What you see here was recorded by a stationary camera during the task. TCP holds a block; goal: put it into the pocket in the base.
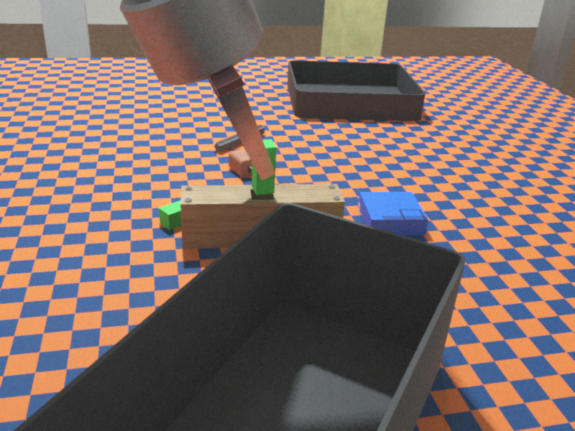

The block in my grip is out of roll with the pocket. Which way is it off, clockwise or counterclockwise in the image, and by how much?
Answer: Counterclockwise, by 10°.
